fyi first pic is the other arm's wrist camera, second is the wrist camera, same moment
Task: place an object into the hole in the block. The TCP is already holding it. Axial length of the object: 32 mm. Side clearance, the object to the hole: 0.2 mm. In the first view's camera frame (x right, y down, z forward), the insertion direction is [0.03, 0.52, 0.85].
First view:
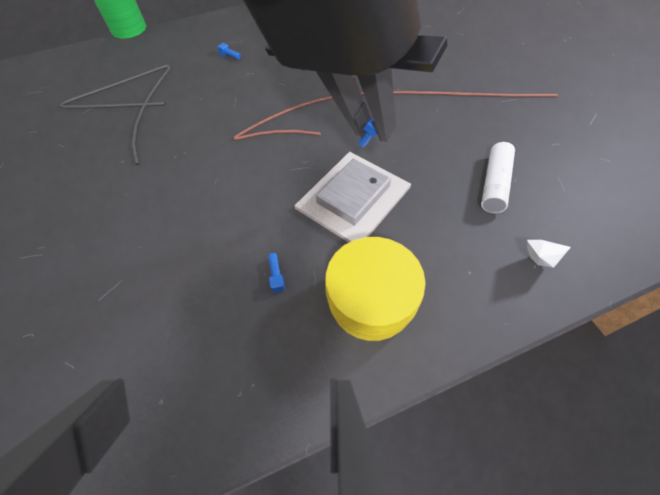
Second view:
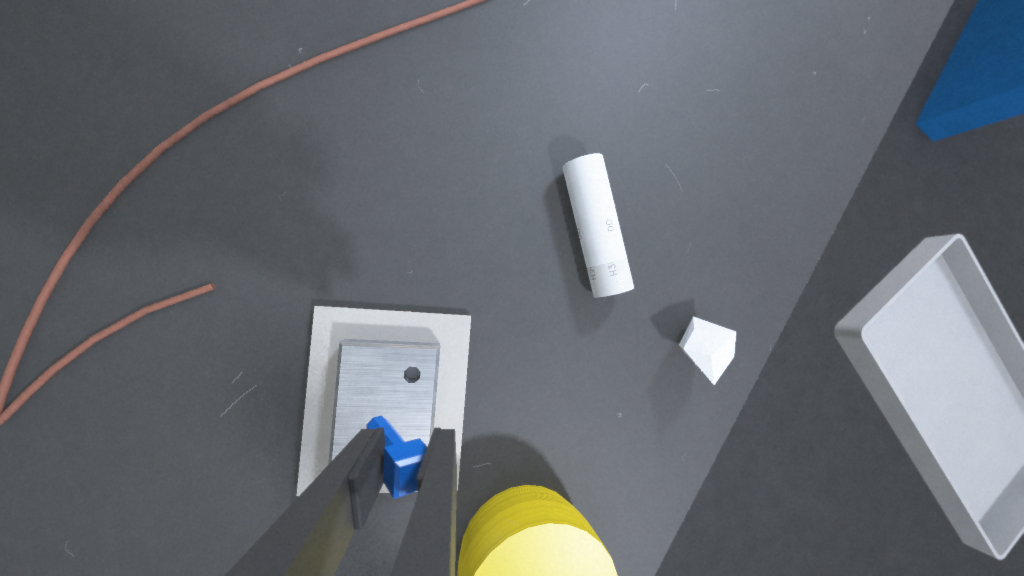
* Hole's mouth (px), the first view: (372, 180)
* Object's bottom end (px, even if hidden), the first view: (362, 143)
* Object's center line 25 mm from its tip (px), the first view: (373, 127)
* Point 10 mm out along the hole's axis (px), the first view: (373, 172)
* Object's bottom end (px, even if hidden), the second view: (376, 425)
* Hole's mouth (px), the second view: (412, 374)
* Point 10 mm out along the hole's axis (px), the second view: (410, 379)
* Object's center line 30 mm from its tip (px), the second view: (411, 472)
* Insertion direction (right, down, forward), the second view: [-0.22, 0.03, 0.97]
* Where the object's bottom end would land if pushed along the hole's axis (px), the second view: (390, 392)
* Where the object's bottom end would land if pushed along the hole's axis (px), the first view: (360, 181)

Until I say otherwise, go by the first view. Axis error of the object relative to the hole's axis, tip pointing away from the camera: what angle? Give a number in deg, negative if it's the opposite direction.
19

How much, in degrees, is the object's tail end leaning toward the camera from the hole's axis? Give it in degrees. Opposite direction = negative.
19

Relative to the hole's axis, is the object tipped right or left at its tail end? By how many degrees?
Right, 17 degrees

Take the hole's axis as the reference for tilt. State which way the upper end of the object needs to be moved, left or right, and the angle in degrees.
Left, 17 degrees

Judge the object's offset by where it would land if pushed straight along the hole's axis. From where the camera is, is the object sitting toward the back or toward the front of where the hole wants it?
front

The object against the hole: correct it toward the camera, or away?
away

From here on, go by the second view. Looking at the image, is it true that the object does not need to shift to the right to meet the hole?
No

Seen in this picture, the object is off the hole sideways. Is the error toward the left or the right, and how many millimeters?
Toward the left, 9.0 mm
